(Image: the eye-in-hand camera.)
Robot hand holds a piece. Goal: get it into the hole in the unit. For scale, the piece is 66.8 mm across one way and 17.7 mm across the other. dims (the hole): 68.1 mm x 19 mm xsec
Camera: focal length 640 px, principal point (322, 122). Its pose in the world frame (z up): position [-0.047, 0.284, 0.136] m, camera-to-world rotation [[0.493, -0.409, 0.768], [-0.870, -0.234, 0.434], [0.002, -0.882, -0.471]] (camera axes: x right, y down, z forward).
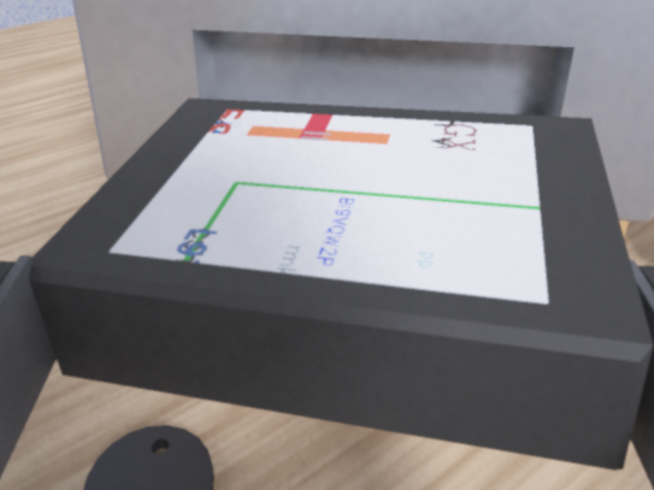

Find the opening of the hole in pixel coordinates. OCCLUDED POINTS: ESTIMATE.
(375, 86)
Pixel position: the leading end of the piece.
(377, 150)
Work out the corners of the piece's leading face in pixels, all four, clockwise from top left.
(198, 101), (581, 121), (570, 203), (210, 174)
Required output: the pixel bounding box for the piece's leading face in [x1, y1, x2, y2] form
[198, 101, 581, 203]
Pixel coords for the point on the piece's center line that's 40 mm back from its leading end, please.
(321, 316)
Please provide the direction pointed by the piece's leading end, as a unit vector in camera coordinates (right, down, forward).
[0.24, -0.46, 0.86]
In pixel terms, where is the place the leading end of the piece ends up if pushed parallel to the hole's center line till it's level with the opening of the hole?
(380, 116)
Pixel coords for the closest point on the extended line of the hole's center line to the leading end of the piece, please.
(371, 117)
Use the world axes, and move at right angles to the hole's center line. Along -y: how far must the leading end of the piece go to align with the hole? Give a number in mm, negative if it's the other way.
-1.2
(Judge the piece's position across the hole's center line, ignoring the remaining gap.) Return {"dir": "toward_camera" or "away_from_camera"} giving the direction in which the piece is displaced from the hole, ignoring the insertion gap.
{"dir": "away_from_camera"}
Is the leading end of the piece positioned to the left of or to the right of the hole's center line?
Right
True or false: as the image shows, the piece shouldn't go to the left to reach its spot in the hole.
False
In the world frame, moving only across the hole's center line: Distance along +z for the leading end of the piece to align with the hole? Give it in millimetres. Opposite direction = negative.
6.3
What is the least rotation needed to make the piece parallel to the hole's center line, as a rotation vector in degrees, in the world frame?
[0, 0, 7]
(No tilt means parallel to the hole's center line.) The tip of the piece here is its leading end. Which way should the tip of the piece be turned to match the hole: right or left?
Left
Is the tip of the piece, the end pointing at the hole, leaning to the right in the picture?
Yes
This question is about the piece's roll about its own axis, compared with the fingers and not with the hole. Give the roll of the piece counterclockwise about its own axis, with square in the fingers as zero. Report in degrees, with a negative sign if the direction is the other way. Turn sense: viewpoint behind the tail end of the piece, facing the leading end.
4
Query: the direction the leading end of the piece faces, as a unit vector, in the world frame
[0.96, 0.27, 0.00]
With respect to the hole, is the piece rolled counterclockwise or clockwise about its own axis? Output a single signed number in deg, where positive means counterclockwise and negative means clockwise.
4
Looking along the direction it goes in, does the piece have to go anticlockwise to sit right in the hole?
No
